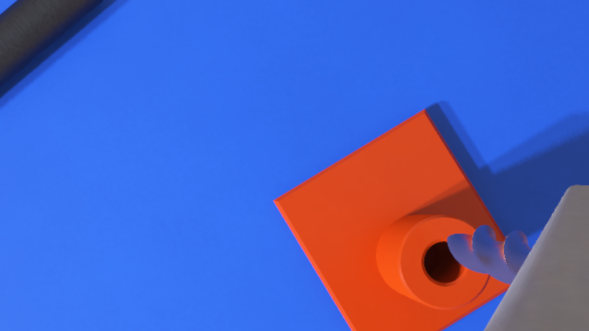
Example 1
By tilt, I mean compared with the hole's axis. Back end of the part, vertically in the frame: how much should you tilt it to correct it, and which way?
1.7°, up
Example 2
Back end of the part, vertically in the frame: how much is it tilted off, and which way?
1.7°, down
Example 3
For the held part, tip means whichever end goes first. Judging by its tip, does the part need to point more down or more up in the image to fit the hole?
down
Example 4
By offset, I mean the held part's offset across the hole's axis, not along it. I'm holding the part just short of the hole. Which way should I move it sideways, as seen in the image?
Right.
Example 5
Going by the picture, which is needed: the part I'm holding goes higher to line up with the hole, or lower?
lower
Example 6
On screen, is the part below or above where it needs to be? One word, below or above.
above
